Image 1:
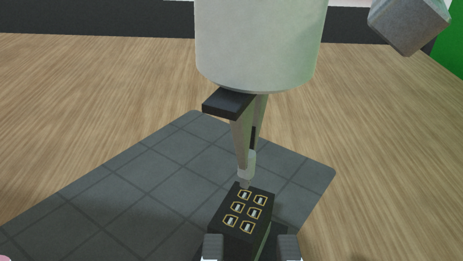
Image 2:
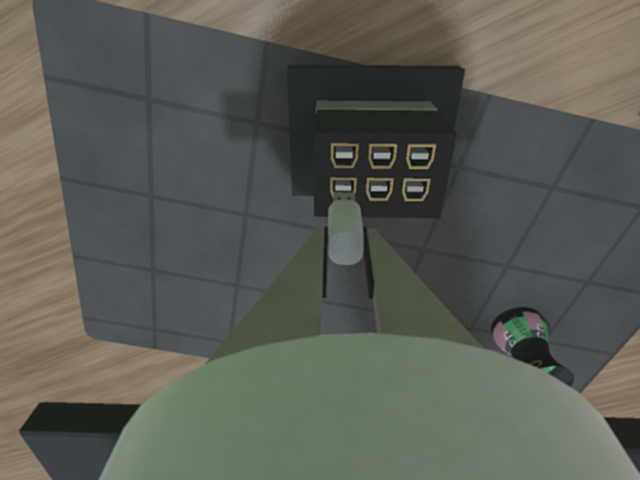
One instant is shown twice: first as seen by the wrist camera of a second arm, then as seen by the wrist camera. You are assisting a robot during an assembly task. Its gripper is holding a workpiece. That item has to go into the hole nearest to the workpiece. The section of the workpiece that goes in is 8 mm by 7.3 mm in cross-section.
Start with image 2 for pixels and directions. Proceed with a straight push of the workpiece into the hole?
Yes. It's lined up and straight, so guide it straight in.
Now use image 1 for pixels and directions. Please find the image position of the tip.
(244, 185)
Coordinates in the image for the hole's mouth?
(244, 194)
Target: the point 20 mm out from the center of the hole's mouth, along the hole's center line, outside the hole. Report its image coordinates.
(245, 176)
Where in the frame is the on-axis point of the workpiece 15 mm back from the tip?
(246, 171)
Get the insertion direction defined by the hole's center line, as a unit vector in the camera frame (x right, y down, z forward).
[-0.04, 0.82, 0.57]
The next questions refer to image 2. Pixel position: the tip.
(343, 200)
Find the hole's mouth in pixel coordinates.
(343, 188)
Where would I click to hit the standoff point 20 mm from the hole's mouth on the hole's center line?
(344, 211)
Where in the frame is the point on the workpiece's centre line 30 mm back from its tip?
(345, 241)
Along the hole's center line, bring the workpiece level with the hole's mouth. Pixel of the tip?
(342, 189)
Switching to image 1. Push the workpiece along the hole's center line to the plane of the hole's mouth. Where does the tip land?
(244, 194)
